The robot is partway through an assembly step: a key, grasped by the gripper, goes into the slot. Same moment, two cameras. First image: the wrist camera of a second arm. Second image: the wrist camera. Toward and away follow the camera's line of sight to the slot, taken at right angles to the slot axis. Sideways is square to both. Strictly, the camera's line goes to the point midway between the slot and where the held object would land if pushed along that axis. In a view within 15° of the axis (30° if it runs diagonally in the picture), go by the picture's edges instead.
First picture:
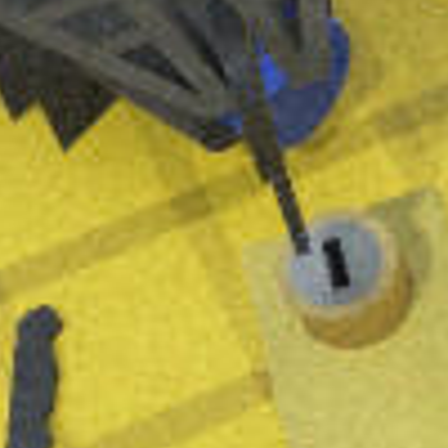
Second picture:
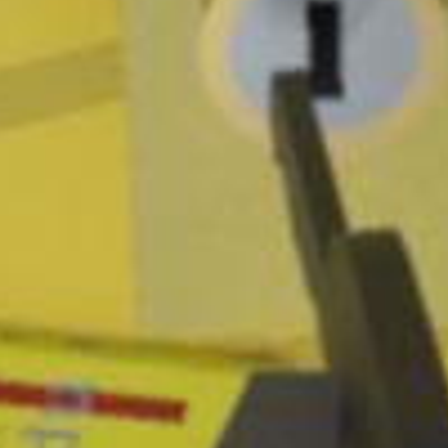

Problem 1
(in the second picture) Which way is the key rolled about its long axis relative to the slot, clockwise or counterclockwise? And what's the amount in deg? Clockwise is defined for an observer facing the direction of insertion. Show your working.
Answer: Across its tip, its midline runs from (267, 99) to (299, 96)
Matched to the slot, that would run from (267, 99) to (299, 96)
So it's rolled about 0°
Final answer: 0°

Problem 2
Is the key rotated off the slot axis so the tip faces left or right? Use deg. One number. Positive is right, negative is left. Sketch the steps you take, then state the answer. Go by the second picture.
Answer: Tip at (283, 97)
30 mm back along its center line: (352, 362)
If it were straight, that would be at (285, 373)
The difference has a component of 67.2 px right
At about 17.26 px/mm, that's 67.2 / 17.26 = 3.9 mm
Its rear end leans asin(3.9 / 30) = 7° that way, so its tip points left
Final answer: -7

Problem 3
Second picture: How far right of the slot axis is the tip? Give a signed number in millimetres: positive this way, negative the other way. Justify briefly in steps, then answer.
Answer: Tip at (283, 97), slot at (324, 49)
Gap along the axis ≈ 7.0 mm
Pushed straight in, it lands at (283, 46)
Its miss has a component of 41.5 px left
Scale that way ≈ 13.77 px/mm
Offset = 41.5 / 13.77 = 3.0 mm
Final answer: -3.0
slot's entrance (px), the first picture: (336, 263)
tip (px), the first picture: (302, 245)
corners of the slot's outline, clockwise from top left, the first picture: (320, 242), (338, 236), (351, 285), (334, 290)
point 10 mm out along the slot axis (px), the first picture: (316, 230)
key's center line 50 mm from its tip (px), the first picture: (230, 30)
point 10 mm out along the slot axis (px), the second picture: (327, 123)
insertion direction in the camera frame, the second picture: [-0.05, -0.35, 0.94]
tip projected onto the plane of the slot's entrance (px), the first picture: (316, 268)
